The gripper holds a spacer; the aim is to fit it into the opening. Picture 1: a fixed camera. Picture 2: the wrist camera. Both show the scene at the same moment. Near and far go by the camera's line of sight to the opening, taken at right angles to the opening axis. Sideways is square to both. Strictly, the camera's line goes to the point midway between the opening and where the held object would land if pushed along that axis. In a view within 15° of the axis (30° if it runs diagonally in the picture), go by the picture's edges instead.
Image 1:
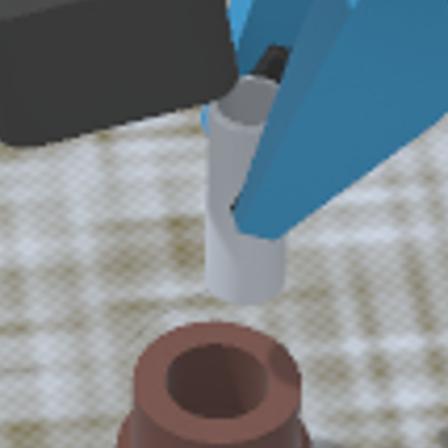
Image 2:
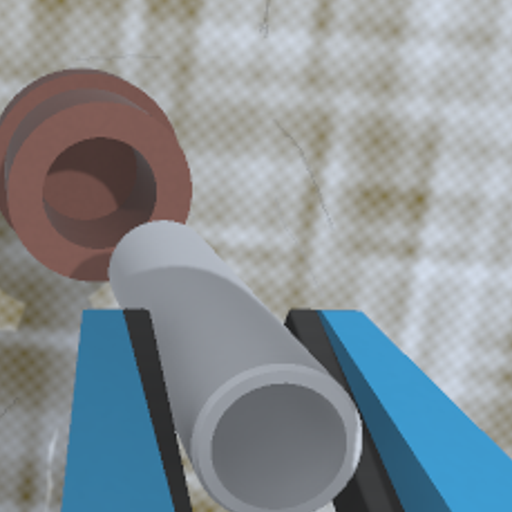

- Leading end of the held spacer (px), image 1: (244, 276)
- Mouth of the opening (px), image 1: (217, 381)
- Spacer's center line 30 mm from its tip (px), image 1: (250, 105)
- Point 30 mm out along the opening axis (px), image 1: (224, 216)
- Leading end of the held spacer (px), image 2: (160, 271)
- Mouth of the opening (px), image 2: (99, 193)
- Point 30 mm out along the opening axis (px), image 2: (155, 291)
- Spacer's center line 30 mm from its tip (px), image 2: (275, 442)
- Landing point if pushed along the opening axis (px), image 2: (133, 227)
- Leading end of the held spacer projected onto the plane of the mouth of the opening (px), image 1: (241, 354)
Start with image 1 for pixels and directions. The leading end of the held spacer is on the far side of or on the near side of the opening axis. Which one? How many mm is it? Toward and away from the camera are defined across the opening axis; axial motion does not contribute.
Far side, 5.1 mm
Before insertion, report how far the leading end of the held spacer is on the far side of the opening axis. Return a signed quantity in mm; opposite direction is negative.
+5.1
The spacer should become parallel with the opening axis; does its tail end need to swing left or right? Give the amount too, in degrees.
Right, 1°
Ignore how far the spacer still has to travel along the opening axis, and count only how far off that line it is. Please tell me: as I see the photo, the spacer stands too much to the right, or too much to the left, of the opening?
Too much to the right
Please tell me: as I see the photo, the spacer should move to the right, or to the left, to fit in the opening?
To the left
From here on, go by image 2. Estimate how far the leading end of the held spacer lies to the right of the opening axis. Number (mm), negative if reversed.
+1.4
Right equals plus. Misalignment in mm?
1.4 mm
